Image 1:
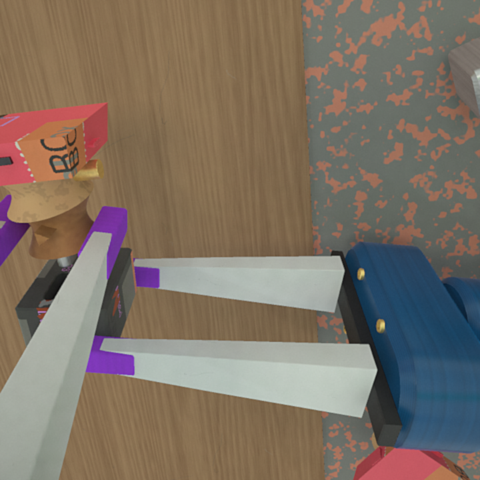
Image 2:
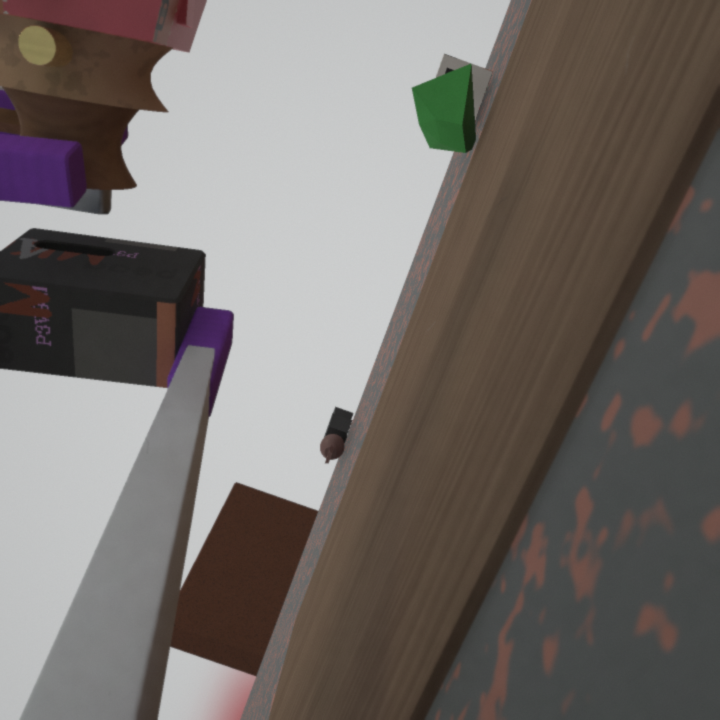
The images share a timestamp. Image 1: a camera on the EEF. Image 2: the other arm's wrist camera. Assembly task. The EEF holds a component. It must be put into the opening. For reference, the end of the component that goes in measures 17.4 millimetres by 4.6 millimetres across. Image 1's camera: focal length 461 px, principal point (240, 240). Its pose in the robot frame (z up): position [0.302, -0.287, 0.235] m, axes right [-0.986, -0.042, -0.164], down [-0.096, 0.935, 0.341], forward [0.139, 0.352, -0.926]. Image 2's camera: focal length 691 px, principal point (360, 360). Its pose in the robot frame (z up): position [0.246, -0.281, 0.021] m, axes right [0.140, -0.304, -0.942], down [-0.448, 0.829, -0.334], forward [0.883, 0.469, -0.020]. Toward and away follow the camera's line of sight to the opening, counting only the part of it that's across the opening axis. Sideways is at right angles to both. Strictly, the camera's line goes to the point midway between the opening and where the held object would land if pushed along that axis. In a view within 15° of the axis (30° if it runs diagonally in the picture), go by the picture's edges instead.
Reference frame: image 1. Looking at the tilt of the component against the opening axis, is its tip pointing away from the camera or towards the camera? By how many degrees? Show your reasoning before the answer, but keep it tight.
Tip at (71, 256)
30 mm back along its center line: (46, 180)
If it were straight, that would be at (57, 180)
The difference has a component of 2.7 px away from the camera
At about 1.09 px/mm, that's 2.7 / 1.09 = 2.5 mm
Its tail end leans asin(2.5 / 30) = 5° that way, so its tip points towards the camera
Answer: 5 degrees towards

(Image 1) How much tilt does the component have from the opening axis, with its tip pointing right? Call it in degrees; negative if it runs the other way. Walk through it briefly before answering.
Tip at (71, 256)
30 mm back along its center line: (46, 180)
If it were straight, that would be at (57, 180)
The difference has a component of 9.9 px left
At about 3.16 px/mm, that's 9.9 / 3.16 = 3.1 mm
Its tail end leans asin(3.1 / 30) = 6° that way, so its tip points right
Answer: +6
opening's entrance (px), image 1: (57, 285)
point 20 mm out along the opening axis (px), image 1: (47, 239)
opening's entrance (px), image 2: (75, 248)
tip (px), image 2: (70, 207)
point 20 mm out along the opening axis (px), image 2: (70, 163)
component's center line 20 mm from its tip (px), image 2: (72, 112)
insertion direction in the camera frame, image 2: [-0.14, 0.87, 0.47]
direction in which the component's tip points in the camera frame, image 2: [-0.17, 0.92, 0.34]
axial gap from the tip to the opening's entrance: 12.0 mm
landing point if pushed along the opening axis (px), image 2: (73, 259)
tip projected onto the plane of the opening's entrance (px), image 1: (77, 282)

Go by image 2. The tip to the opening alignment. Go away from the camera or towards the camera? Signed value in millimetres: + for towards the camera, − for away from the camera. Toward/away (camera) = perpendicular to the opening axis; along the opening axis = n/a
-7.2

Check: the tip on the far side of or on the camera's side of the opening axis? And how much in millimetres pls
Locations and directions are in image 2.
7.2 mm to the camera's side
